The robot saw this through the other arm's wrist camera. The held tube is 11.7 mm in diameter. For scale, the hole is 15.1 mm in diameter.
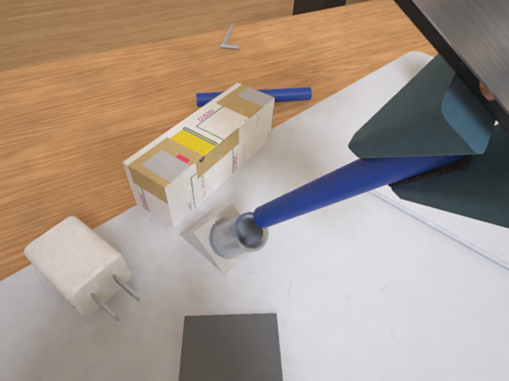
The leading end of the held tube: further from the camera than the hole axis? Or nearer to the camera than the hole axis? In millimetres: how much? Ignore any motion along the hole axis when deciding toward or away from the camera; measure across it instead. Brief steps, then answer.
Tip at [263, 216], hole at [251, 231]
Gap along the axis ≈ 1.8 mm
Pushed straight in, it lands at [261, 217]
Its miss has a component of 13.6 px further from the camera
Scale that way ≈ 1.69 px/mm
Offset = 13.6 / 1.69 = 8.0 mm
So: Further, 8.0 mm

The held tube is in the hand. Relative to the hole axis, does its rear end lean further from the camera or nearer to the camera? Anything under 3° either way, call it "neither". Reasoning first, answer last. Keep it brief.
If it were straight, the held tube would be seen about 31° from end-on
It's seen about 32° from end-on
Its rear end leans 32 - 31 = 1° further from the camera, so its tip points nearer to the camera
So: neither

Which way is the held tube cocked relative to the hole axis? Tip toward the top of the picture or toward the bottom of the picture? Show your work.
Tip at [263, 216]
50 mm back along its center line: [325, 190]
If it were straight, that would be at [325, 195]
The difference has a component of 4.5 px toward the top of the picture
At about 2.54 px/mm, that's 4.5 / 2.54 = 1.8 mm
Its rear end leans asin(1.8 / 50) = 2° that way, so its tip points toward the bottom of the picture
So: Down

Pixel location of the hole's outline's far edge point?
[263, 227]

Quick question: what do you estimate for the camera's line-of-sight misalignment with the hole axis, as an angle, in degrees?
28°

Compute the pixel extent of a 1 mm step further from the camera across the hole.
1.7
